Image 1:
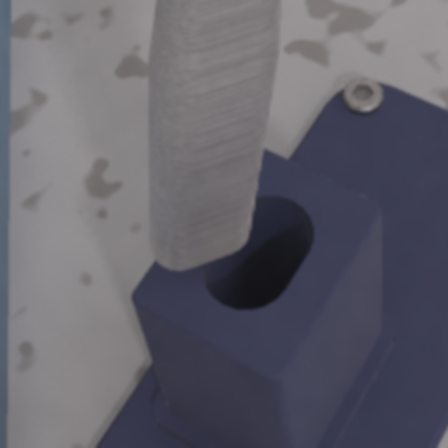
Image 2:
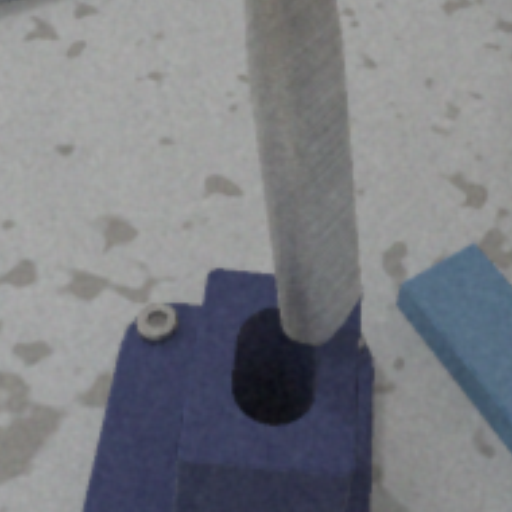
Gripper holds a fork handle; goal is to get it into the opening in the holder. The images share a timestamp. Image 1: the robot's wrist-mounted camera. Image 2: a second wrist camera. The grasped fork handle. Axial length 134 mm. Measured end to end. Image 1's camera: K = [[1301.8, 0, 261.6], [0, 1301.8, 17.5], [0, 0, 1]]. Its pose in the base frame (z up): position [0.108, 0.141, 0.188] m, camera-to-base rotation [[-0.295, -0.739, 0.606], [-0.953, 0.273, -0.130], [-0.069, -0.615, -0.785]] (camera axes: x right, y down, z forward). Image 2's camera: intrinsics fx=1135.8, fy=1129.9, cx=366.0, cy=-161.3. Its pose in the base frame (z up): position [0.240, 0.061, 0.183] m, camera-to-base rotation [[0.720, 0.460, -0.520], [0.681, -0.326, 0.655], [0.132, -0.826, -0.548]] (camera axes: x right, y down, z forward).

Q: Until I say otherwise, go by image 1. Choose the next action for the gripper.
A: Tilt the fork handle's rear end 7 degrees left and 8 degrees away from the camera, pivoting on its bottom. Roll it 36 degrees counterclockwise, as seen from its rear end. Move the fork handle 7 mm right. Then slide it straight in.
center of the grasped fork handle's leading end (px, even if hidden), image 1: [198, 247]
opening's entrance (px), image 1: [258, 251]
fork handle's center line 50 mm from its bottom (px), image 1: [215, 41]
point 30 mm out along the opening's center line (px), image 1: [238, 118]
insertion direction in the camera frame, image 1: [0.07, 0.62, 0.79]
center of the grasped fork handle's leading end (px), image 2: [324, 322]
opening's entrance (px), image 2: [276, 363]
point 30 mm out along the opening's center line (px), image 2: [299, 217]
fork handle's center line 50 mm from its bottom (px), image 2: [294, 40]
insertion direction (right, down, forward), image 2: [-0.13, 0.83, 0.55]
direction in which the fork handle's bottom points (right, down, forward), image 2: [0.05, 0.85, 0.53]
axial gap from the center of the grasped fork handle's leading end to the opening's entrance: 3 mm
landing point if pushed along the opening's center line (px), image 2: [321, 336]
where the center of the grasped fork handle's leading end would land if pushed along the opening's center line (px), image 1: [201, 259]
